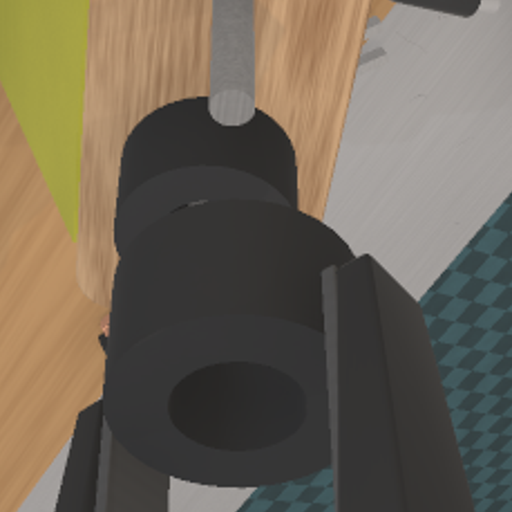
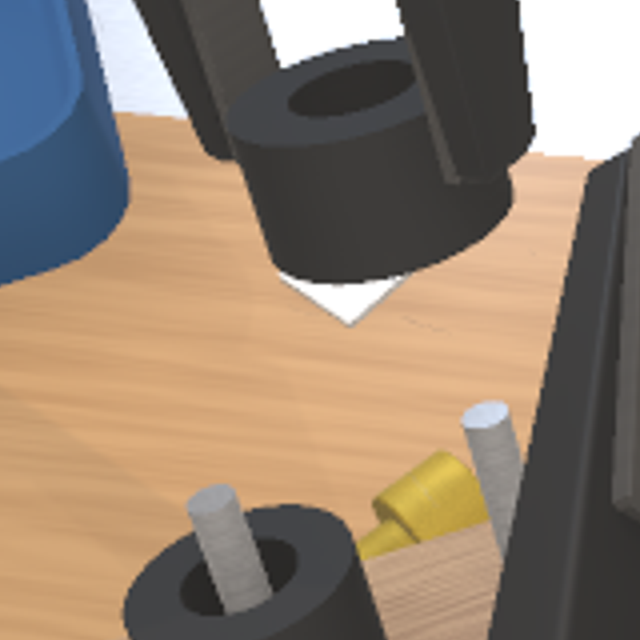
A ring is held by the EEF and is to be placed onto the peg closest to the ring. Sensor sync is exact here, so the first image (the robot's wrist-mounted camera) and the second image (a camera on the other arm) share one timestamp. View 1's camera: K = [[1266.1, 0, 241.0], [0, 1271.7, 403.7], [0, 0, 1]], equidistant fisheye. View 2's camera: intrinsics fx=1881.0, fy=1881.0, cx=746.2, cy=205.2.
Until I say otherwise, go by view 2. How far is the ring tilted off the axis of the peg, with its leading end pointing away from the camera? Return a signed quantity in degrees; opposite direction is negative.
0

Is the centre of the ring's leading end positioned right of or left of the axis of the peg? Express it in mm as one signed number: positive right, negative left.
-4

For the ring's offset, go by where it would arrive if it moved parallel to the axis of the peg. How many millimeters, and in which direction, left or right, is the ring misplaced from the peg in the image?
4 mm, left

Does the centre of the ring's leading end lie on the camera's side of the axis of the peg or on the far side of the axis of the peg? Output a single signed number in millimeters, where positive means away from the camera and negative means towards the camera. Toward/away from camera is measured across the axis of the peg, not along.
-1

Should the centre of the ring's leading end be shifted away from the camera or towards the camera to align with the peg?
away
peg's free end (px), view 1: (232, 108)
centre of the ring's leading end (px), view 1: (238, 292)
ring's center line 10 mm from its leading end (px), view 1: (238, 350)
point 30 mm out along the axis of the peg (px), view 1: (231, 252)
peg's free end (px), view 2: (484, 415)
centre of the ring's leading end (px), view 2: (393, 222)
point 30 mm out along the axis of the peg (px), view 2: (430, 223)
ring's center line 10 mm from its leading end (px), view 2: (372, 152)
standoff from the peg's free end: 32 mm
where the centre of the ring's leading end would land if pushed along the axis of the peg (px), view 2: (454, 430)
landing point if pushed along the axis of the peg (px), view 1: (238, 133)
